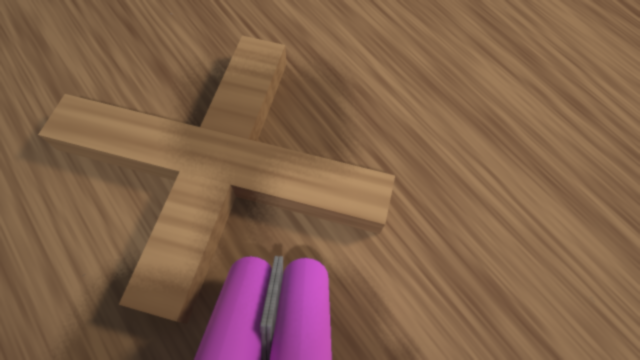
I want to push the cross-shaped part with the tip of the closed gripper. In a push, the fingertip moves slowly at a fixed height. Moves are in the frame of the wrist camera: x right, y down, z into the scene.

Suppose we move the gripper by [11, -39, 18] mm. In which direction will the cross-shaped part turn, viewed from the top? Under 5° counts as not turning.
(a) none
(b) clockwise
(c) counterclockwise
c

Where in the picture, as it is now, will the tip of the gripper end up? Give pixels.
[314, 156]

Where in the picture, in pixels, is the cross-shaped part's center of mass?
[218, 162]
